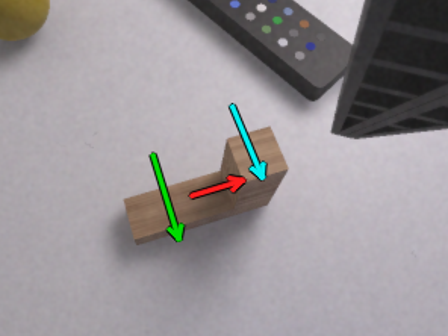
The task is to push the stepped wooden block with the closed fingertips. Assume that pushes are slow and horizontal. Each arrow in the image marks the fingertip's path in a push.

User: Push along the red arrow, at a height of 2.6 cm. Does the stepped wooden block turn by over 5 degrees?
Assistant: No.
